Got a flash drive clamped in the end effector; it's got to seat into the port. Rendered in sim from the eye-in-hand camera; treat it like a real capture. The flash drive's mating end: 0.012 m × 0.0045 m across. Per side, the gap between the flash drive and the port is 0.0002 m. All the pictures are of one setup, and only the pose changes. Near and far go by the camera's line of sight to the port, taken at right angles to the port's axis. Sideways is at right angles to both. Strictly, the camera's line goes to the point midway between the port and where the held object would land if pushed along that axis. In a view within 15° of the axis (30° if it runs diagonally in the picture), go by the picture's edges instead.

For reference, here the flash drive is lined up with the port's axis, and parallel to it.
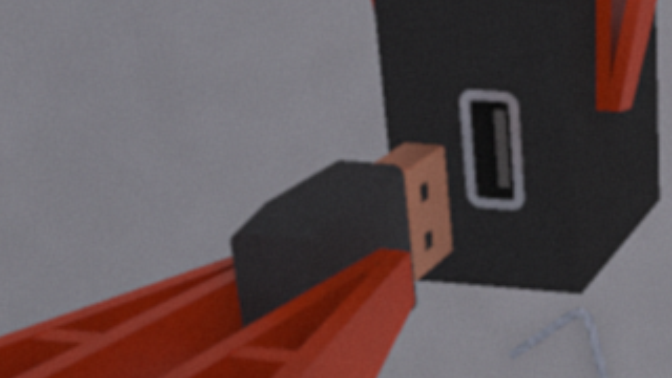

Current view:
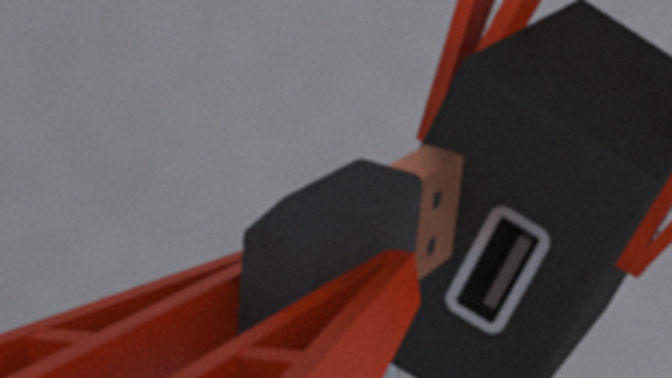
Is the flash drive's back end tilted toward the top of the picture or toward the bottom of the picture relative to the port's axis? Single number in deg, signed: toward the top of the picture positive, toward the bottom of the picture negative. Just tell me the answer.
2

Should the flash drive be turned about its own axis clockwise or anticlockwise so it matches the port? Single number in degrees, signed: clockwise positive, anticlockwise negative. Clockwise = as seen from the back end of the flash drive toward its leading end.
19
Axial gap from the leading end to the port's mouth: 0 mm

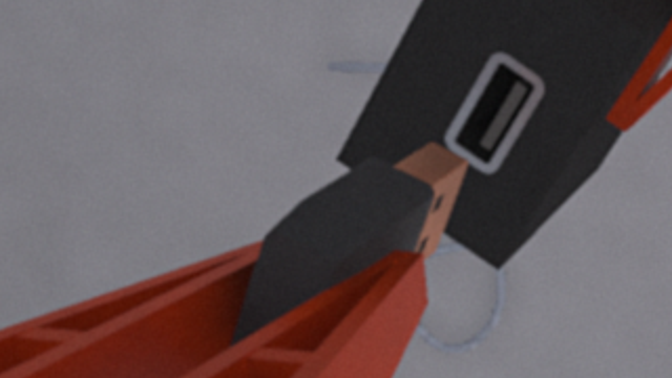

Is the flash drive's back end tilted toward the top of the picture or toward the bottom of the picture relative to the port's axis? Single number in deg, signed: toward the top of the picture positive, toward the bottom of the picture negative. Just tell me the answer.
1

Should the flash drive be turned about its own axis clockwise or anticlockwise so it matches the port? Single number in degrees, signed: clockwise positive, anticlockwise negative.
10
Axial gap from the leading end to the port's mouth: 16 mm

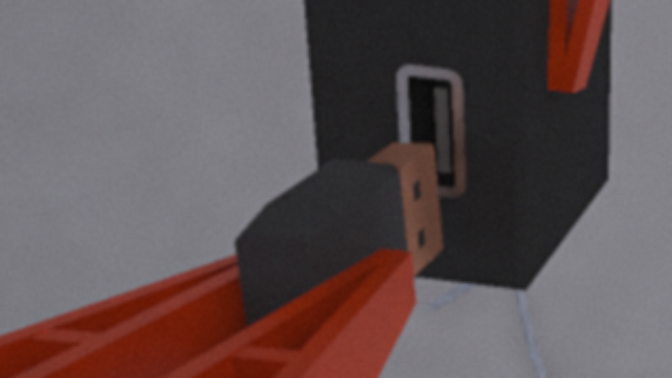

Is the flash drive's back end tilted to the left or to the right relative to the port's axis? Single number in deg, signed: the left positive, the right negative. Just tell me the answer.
-1

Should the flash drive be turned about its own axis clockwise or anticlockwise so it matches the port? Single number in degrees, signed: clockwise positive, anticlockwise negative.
4
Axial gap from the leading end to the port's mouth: 5 mm

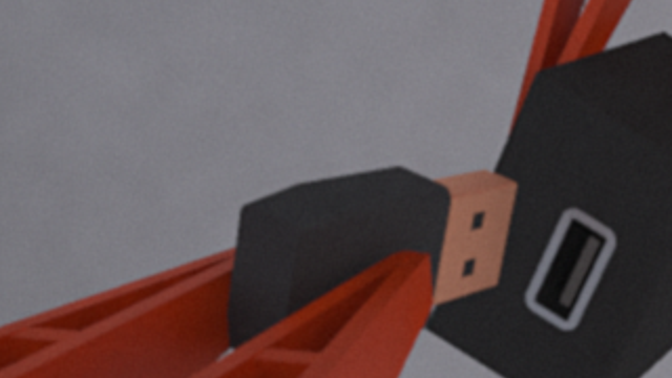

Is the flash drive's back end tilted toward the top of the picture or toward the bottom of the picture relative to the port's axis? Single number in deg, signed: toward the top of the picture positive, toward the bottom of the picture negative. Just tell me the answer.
8

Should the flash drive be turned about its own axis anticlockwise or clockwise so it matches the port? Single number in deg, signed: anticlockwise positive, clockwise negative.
-13
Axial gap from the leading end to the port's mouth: 13 mm

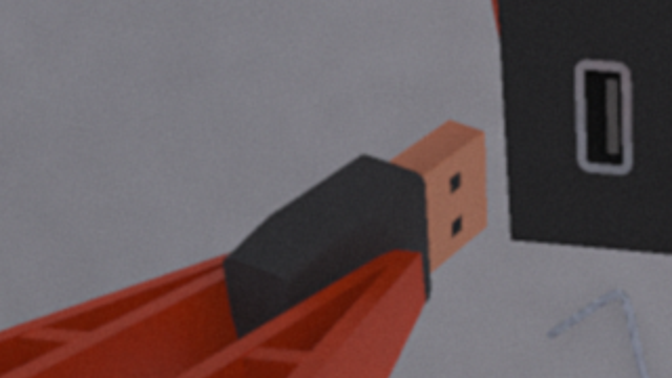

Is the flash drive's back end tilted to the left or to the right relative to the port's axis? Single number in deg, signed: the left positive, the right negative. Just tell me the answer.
13

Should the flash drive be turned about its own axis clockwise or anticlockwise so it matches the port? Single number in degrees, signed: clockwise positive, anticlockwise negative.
-8
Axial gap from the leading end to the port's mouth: 31 mm

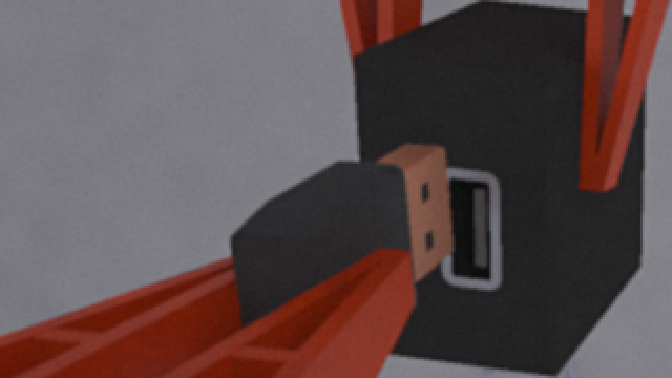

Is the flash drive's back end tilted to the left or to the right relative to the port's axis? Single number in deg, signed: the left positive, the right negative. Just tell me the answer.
0

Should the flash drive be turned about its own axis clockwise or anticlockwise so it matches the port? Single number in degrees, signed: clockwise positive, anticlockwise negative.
3
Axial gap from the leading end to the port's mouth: 10 mm

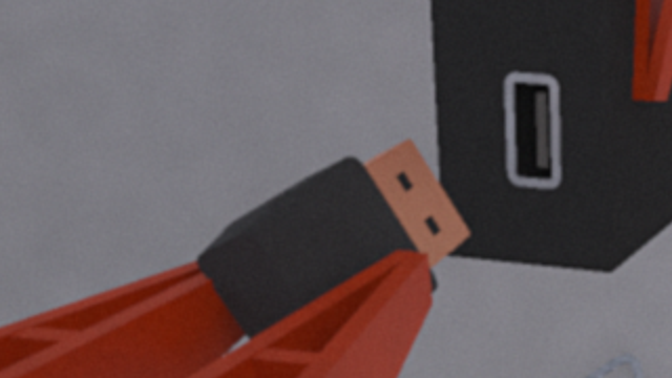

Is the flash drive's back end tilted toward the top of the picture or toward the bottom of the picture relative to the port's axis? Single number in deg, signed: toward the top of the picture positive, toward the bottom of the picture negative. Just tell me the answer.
-6

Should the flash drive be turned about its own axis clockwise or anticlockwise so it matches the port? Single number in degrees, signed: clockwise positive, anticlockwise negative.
29
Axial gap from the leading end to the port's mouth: 28 mm
